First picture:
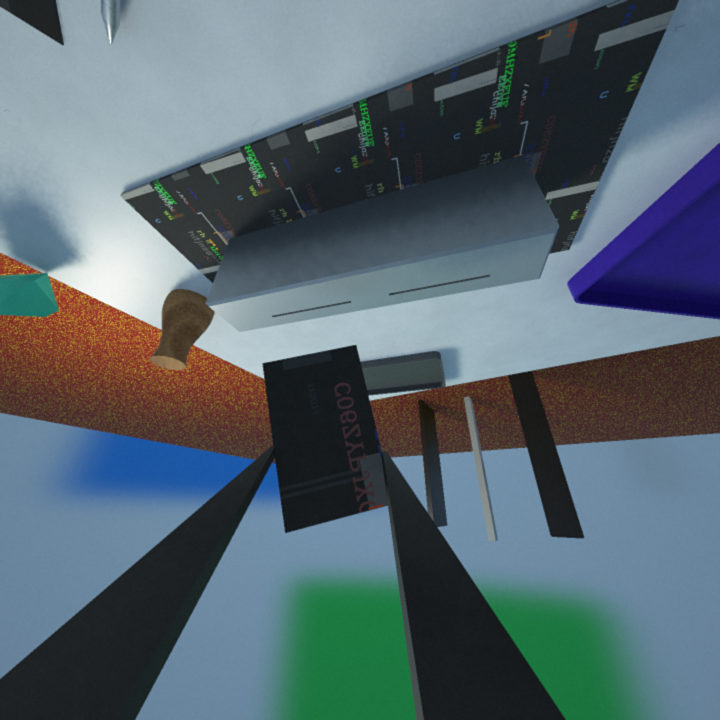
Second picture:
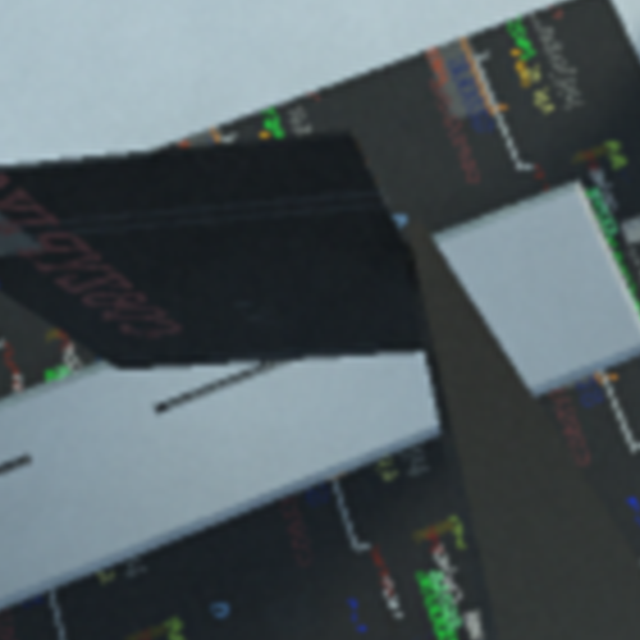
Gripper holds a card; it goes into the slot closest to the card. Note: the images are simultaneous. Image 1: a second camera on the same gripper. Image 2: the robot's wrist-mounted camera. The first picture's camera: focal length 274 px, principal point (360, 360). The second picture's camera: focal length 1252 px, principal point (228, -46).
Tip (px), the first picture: (310, 353)
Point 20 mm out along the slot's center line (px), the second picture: (301, 352)
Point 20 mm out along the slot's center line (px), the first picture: (306, 335)
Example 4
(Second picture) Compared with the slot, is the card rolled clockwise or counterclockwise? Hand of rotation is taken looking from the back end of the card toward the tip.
Clockwise
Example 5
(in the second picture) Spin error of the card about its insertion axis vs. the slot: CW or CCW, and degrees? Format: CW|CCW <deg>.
CW 19
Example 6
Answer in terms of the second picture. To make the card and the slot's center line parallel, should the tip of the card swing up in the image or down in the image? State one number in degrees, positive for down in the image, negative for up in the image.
-11
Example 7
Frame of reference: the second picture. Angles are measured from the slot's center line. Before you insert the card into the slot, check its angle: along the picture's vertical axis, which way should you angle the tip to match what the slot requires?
Up
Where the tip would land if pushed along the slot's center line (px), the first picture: (315, 308)
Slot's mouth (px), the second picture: (296, 355)
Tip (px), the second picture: (282, 358)
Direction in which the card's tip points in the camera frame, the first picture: [-0.22, -0.94, 0.27]
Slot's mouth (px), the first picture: (310, 309)
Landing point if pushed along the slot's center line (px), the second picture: (276, 363)
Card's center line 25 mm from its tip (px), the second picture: (242, 317)
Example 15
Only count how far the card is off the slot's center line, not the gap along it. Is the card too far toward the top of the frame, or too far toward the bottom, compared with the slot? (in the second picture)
Too far toward the bottom
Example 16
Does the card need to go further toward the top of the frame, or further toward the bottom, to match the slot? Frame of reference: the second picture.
Further toward the top
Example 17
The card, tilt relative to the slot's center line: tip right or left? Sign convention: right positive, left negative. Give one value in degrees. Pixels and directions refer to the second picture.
15
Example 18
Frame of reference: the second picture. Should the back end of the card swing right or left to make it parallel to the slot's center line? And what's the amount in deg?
15° right
